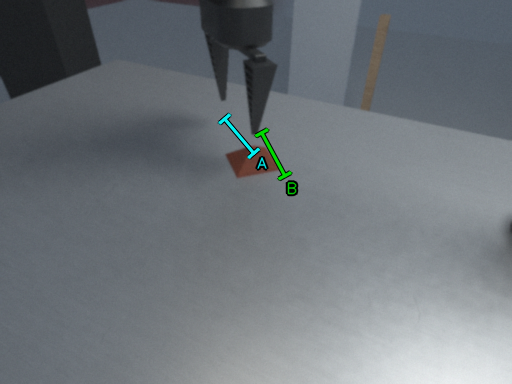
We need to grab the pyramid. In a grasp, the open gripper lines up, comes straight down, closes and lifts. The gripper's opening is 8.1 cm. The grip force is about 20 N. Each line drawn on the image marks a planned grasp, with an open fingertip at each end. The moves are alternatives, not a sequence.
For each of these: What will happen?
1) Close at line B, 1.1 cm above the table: The fingers miss it, and close on air.
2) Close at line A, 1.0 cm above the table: A finger hits the pyramid on the way in.
